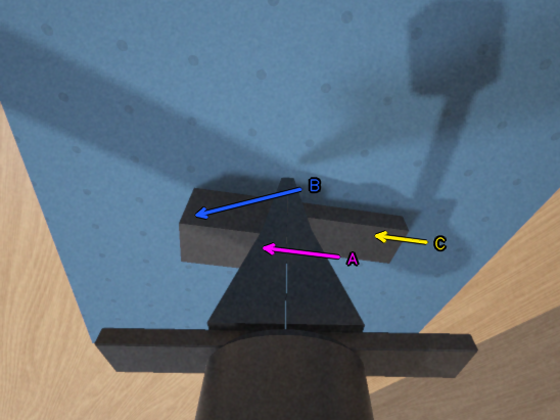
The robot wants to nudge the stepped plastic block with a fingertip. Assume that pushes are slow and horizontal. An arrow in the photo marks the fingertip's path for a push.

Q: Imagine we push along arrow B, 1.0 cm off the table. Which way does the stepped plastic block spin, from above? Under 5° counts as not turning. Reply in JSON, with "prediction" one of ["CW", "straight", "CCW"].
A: {"prediction": "CCW"}
